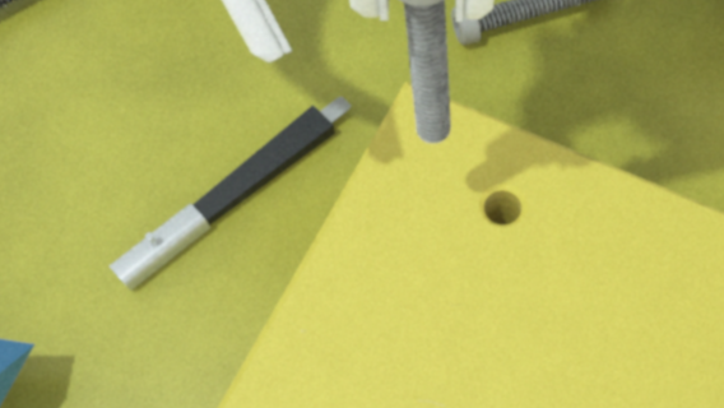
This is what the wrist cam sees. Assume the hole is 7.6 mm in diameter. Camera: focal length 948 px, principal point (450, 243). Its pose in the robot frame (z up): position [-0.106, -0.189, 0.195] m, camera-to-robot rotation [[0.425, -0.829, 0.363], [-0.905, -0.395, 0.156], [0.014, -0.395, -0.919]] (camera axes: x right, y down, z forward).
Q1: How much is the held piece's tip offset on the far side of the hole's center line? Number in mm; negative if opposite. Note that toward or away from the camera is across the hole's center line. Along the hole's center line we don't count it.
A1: 1
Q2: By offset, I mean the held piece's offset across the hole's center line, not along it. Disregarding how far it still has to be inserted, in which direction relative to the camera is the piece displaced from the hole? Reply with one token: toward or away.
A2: away
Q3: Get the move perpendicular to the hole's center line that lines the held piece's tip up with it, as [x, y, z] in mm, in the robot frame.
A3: [4.2, -12.9, 0.0]
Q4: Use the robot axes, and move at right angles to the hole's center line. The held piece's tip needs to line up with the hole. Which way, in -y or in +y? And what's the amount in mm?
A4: -y, 13 mm
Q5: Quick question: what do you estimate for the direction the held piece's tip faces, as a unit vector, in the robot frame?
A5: [-0.03, -0.06, -1.00]
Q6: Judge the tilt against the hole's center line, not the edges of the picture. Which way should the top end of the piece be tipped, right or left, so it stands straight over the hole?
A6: It should be tipped right.
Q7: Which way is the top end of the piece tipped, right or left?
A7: It's tipped left.
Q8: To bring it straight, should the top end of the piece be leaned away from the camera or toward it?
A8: Lean it 3 degrees toward the camera.
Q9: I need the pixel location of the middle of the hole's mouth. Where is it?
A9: (503, 205)
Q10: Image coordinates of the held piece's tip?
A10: (433, 130)
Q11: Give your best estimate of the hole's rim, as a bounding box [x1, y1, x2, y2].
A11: [483, 188, 522, 222]
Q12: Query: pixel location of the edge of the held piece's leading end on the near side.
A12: (432, 144)
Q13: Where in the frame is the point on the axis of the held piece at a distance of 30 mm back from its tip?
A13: (425, 13)
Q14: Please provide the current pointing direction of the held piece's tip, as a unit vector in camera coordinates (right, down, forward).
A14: [0.03, 0.45, 0.90]
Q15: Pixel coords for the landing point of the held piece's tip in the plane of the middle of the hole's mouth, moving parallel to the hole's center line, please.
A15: (434, 197)
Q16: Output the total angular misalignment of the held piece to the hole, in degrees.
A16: 4 deg
